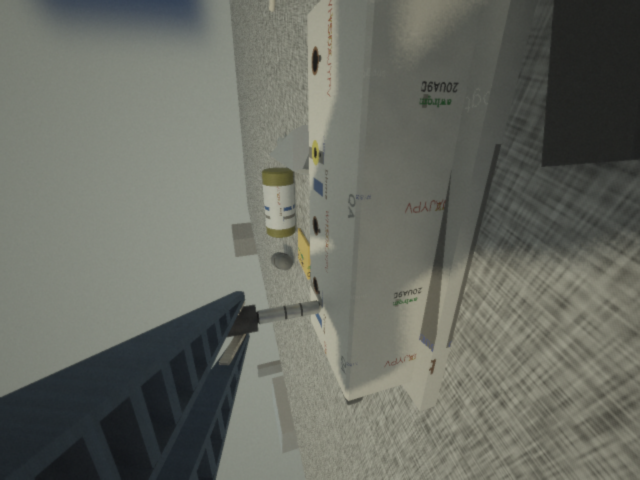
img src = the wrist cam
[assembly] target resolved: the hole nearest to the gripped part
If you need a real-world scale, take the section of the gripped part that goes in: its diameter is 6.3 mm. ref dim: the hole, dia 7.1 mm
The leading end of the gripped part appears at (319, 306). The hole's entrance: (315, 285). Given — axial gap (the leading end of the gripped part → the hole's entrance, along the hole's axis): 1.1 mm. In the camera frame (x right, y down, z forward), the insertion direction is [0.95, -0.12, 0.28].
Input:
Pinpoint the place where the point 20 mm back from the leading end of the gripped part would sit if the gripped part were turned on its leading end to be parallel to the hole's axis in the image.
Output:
(278, 314)

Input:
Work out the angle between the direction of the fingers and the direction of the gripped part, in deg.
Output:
67°

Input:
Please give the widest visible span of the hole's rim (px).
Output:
14 px

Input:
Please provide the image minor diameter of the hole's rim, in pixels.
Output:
3 px

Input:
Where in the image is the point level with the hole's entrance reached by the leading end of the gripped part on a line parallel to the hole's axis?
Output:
(321, 305)

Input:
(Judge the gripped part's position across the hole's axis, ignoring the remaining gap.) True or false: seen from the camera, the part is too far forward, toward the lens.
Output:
True

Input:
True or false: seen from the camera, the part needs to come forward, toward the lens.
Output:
False

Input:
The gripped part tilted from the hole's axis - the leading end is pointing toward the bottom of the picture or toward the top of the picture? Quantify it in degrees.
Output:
Down, 1°

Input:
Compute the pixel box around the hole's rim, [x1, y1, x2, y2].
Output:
[313, 278, 317, 292]
